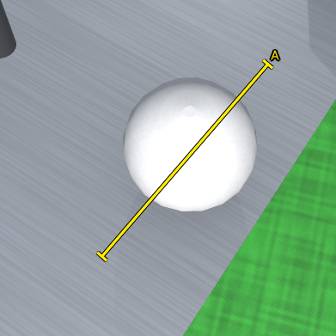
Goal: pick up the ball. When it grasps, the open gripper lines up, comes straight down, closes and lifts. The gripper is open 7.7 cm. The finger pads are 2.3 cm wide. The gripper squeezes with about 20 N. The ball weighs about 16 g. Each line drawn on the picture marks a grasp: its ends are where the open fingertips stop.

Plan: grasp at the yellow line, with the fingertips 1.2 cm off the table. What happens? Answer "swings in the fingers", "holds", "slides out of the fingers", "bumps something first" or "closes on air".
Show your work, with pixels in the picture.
Open fingertips: (102, 256) and (267, 64)
Way in: clear.
The fingers overlap it by 2.5 cm from their tips.
Width at the pads: 3.6 cm
Once gripped, the pads press on it head-on.
Weight: about 16 g
Center of mass: (189, 144), 0.0 cm horizontally from the middle of where it's gripped
The pads can hold that.
Answer: holds
